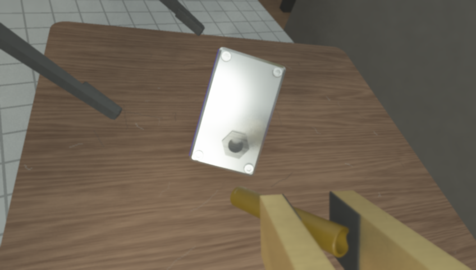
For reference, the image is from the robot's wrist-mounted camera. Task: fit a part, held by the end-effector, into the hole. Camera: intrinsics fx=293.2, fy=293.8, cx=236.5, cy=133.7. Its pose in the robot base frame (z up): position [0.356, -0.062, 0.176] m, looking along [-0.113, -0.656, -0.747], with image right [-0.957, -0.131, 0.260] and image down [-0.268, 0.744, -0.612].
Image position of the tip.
[238, 196]

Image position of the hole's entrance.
[235, 145]

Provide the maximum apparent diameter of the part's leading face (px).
21 px

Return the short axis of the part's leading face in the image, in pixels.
16 px

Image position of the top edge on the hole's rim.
[235, 137]

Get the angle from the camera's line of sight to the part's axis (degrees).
41°

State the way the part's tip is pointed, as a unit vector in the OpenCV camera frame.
[-0.60, -0.10, 0.80]

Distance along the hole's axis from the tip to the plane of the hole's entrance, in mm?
Can't tell exactly when looking along the axis: probably 52 to 72 mm. A side view would help.

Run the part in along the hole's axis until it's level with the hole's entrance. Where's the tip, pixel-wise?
[231, 167]

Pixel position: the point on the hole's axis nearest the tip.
[245, 165]

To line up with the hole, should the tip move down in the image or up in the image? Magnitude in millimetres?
Up, 14.5 mm

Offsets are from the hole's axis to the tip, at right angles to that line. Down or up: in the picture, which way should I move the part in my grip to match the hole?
up

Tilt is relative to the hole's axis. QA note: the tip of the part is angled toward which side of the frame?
Left

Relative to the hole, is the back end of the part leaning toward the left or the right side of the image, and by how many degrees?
Toward the right side, 32 degrees

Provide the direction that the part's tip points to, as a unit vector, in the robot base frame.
[0.51, -0.52, -0.69]

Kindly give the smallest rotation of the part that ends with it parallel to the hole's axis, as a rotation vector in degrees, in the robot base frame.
[-9, 21, -22]

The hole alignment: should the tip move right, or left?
Right

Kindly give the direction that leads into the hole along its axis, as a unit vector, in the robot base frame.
[0.00, -0.73, -0.68]
